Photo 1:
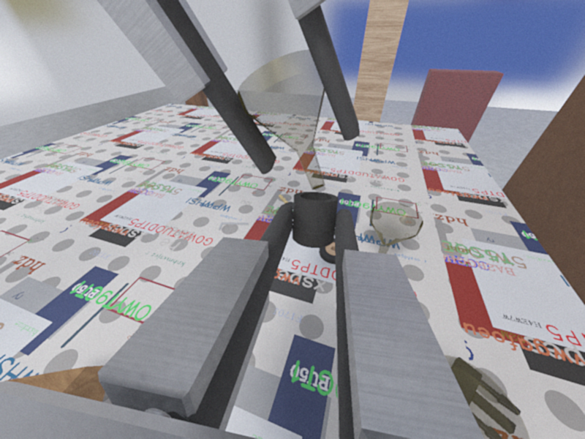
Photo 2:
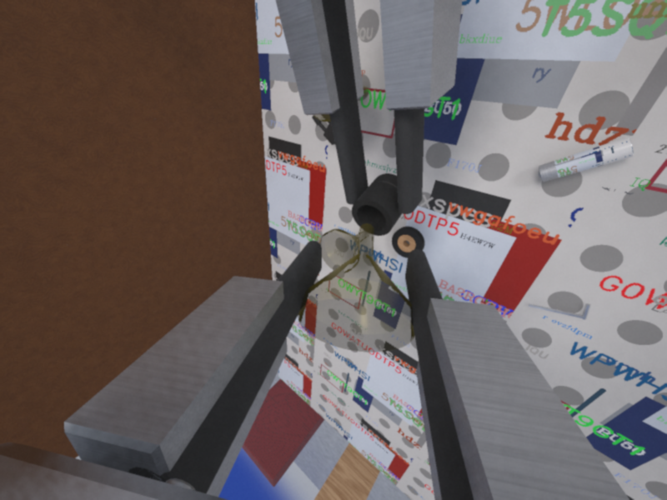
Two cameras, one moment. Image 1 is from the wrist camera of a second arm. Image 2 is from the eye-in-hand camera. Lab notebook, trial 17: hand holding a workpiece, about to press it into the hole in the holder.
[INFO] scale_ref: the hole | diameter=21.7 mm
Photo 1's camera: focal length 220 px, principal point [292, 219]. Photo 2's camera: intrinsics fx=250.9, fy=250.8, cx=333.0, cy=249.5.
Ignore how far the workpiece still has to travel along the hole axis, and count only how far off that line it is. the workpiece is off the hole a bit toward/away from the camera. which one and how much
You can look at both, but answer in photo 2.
away, 4.7 mm
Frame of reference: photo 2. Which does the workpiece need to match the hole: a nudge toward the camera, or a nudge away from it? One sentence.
It needs a nudge toward the camera.
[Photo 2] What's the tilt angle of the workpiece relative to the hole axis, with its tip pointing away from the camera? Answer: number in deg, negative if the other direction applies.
13
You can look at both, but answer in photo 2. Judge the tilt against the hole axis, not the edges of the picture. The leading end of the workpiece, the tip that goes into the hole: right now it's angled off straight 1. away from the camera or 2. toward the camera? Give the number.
1
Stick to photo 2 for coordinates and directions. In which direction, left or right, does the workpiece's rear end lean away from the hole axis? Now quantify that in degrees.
20° right
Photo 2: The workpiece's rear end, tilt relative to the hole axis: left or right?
right
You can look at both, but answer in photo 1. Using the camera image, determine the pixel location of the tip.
[318, 187]
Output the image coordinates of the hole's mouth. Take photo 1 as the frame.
[315, 196]
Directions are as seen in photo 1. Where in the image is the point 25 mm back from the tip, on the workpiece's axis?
[306, 152]
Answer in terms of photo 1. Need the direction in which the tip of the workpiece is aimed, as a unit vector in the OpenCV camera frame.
[0.36, 0.90, 0.23]
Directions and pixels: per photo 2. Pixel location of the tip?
[366, 228]
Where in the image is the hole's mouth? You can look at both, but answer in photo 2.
[371, 218]
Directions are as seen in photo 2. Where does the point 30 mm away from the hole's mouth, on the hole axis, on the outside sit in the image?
[347, 249]
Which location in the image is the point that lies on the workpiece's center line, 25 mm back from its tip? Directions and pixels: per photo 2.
[363, 257]
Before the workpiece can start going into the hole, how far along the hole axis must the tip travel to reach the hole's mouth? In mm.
5.5 mm
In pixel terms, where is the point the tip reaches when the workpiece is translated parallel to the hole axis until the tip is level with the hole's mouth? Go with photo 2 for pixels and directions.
[370, 223]
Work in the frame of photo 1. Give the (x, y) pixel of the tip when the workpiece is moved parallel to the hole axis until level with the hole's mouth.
[317, 194]
